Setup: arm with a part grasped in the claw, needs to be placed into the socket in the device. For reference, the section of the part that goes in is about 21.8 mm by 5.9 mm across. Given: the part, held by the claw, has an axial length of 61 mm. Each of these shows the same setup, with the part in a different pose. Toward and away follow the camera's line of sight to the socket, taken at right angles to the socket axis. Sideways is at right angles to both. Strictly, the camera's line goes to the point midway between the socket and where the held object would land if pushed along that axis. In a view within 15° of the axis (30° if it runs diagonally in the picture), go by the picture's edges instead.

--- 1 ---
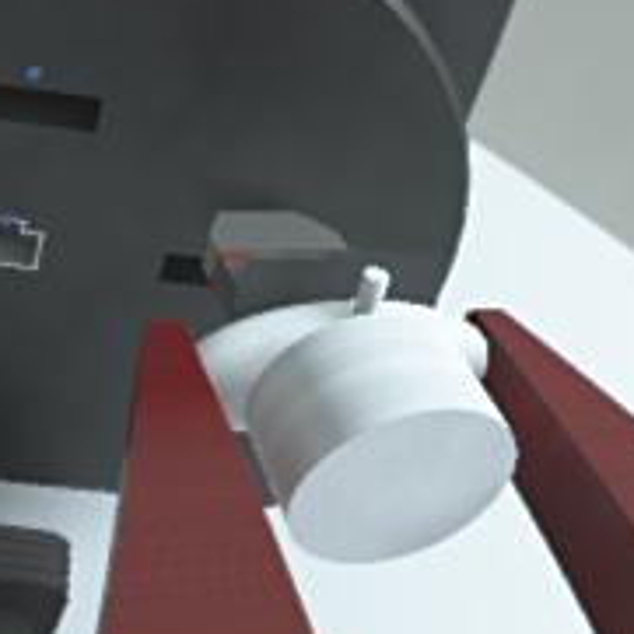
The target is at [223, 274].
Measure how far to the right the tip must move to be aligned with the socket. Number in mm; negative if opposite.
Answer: -7.2
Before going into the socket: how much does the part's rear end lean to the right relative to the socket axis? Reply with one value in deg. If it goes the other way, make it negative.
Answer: 10
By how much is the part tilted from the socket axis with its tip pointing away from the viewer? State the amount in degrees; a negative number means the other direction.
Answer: 4
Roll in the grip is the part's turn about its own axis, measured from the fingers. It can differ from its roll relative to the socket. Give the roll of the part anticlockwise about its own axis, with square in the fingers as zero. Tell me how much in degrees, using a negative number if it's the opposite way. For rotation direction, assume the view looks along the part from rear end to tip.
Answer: 0
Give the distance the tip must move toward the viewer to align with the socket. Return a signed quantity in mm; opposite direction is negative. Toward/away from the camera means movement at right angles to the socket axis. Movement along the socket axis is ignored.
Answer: -12.0

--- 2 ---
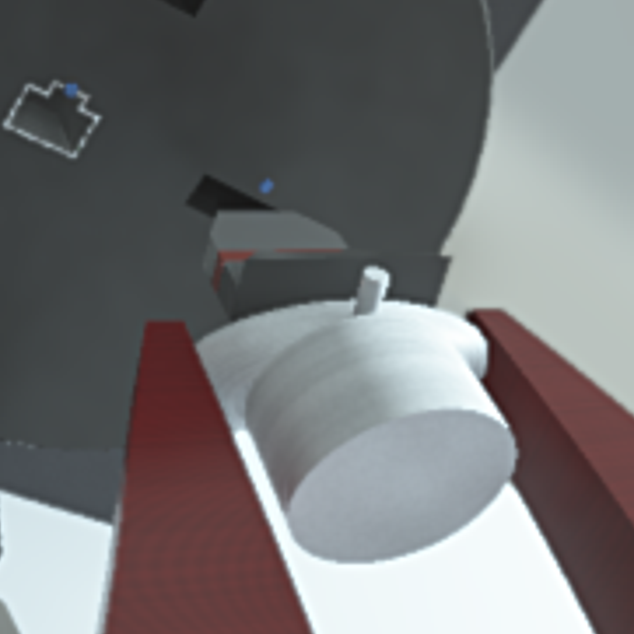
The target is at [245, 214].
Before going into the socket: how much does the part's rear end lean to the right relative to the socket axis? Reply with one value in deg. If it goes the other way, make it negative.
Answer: 0
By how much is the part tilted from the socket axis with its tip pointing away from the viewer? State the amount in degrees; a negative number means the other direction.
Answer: 0
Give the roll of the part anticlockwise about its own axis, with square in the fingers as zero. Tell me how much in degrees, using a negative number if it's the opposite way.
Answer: 0
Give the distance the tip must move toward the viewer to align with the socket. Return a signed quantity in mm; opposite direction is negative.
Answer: -2.5

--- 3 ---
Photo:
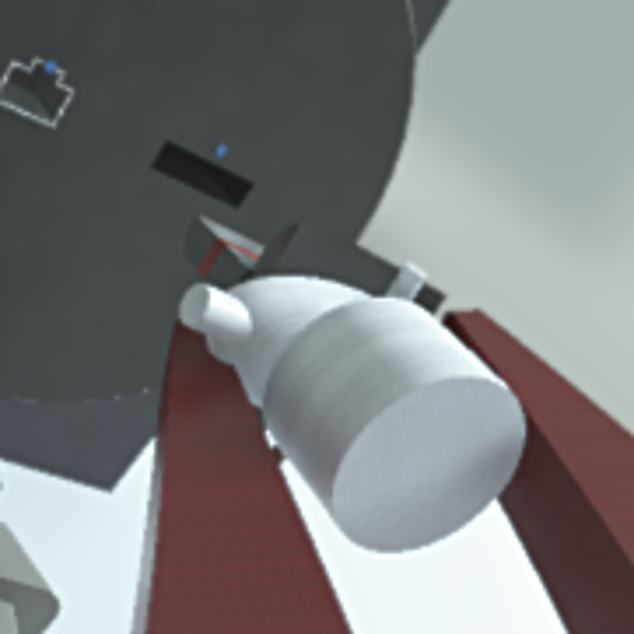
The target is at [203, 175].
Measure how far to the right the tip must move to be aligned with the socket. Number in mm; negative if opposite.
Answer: 4.1
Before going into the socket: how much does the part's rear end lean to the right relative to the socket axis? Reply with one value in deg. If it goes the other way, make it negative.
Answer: 5
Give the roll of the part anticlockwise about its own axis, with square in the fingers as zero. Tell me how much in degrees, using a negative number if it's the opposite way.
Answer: -27
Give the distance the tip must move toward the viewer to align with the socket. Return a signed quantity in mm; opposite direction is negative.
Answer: -9.6

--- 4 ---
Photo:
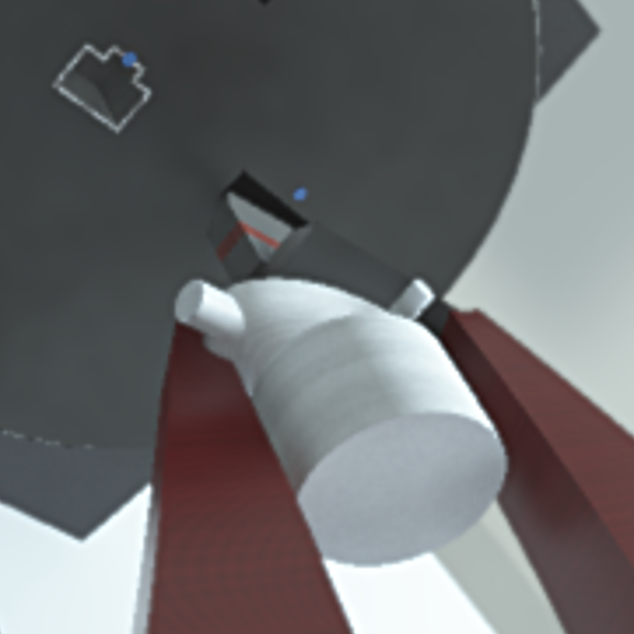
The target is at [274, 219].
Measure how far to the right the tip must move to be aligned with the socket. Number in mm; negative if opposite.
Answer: 3.1
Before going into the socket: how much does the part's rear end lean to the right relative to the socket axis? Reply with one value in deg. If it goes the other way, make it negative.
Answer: 0
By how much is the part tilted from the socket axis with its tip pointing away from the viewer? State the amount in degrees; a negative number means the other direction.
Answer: -1
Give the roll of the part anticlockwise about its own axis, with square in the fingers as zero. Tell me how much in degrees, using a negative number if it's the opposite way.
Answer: -29
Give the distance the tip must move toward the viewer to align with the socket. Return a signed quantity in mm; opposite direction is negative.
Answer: -3.0

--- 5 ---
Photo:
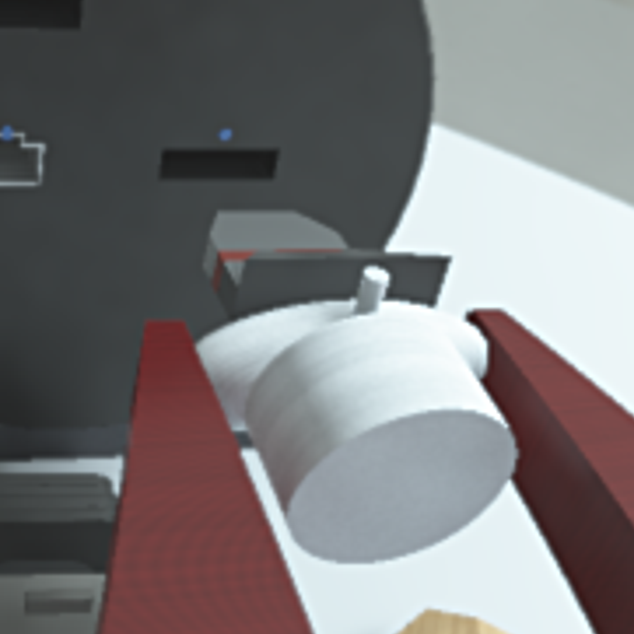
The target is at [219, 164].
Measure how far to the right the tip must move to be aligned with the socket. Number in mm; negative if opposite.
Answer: 0.0
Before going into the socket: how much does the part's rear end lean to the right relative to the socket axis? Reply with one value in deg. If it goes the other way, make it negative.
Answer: 0
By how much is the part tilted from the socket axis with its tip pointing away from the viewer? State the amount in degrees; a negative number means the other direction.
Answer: 0
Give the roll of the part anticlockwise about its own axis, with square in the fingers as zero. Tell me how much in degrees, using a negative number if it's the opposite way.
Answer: 0
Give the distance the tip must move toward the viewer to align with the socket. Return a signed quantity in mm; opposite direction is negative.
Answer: 0.0

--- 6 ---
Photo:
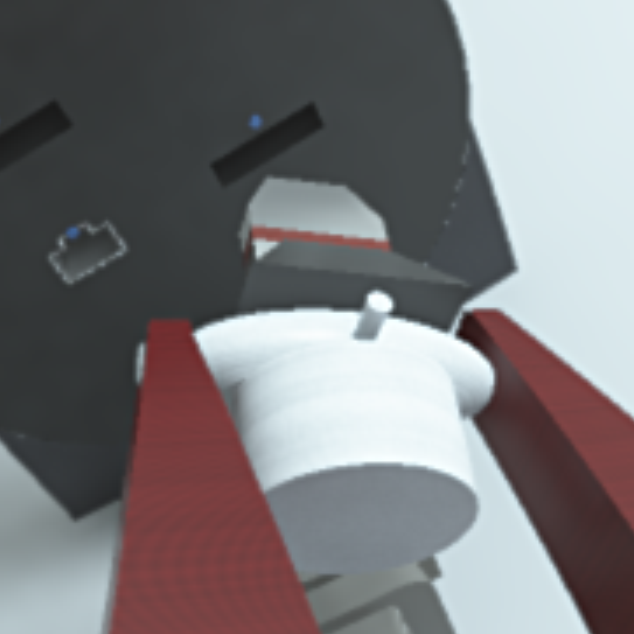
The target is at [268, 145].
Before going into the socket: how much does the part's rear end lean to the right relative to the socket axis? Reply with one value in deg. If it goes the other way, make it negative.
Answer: -15
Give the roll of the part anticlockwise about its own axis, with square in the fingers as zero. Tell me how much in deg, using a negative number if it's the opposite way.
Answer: 1
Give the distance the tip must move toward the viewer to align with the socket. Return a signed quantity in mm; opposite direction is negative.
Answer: -5.8

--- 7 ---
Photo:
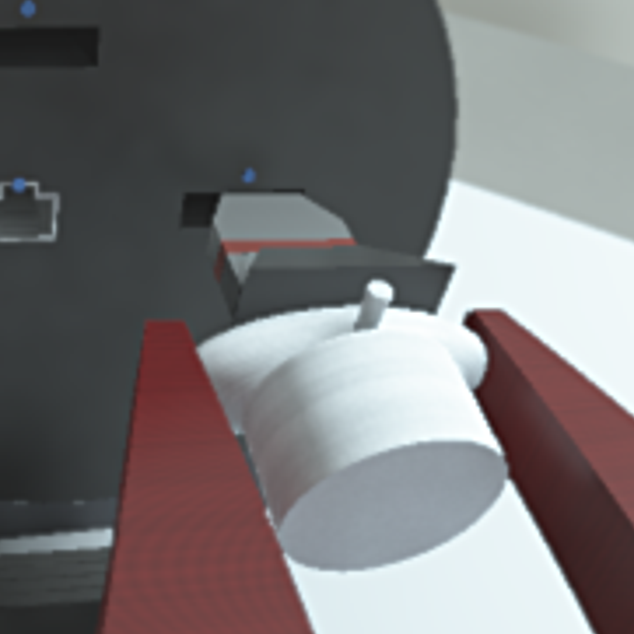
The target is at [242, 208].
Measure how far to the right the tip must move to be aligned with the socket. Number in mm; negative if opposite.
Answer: -2.6
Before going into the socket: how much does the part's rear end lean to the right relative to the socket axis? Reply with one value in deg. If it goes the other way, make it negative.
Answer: -10
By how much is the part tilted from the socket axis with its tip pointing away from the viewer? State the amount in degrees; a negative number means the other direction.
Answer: -4
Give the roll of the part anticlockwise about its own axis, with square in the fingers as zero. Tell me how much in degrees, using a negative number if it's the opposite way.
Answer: 0
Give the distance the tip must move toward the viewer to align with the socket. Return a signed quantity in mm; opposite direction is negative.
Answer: -2.6

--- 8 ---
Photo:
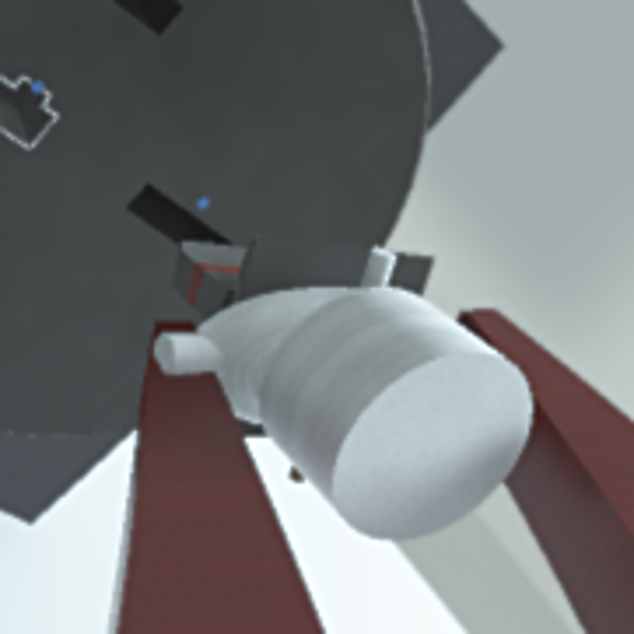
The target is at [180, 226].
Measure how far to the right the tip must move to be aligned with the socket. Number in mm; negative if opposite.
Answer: -2.9
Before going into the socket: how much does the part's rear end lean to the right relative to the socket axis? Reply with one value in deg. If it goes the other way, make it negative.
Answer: 13
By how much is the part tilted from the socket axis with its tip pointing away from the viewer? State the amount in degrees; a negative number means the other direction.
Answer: 4
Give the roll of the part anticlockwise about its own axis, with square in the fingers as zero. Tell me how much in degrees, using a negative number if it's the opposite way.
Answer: -10
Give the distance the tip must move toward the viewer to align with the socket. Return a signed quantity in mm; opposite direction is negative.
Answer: -5.2
